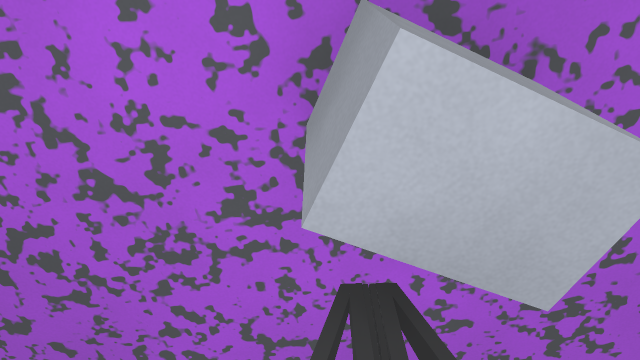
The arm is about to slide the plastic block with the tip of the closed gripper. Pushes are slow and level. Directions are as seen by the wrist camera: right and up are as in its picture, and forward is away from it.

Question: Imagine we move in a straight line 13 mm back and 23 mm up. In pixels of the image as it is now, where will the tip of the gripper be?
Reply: [377, 183]

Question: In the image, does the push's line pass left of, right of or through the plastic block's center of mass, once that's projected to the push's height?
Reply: Left of it

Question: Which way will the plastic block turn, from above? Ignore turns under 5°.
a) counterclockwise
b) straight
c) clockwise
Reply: c

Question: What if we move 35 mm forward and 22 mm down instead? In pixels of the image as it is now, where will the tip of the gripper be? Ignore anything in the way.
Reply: [353, 329]
